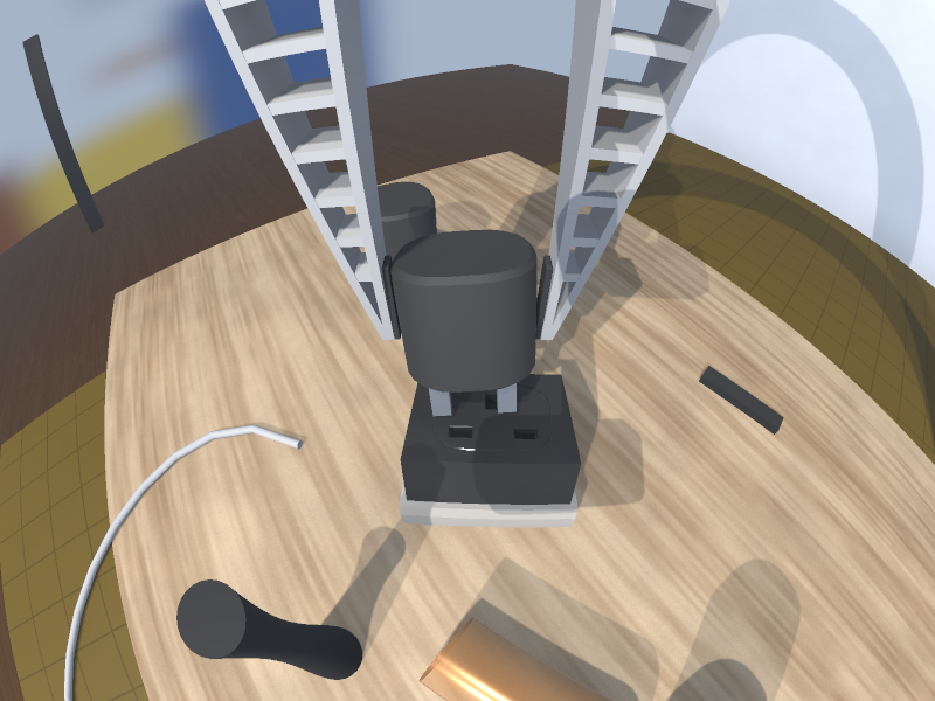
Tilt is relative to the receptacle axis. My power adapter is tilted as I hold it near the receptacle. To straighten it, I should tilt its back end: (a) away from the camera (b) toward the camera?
a
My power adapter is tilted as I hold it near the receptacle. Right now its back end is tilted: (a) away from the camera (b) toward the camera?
b
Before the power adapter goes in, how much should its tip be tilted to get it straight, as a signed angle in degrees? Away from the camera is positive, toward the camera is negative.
-2.7°
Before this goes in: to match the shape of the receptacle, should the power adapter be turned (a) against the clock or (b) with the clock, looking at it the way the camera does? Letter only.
b
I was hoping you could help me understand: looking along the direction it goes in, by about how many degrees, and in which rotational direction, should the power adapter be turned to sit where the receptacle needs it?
2.4° clockwise
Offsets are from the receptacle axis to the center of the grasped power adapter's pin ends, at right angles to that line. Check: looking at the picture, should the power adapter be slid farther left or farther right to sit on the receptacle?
Farther right
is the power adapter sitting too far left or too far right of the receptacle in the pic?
too far left
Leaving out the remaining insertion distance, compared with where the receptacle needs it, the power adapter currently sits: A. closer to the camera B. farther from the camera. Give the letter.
B
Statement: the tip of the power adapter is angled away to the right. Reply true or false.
true
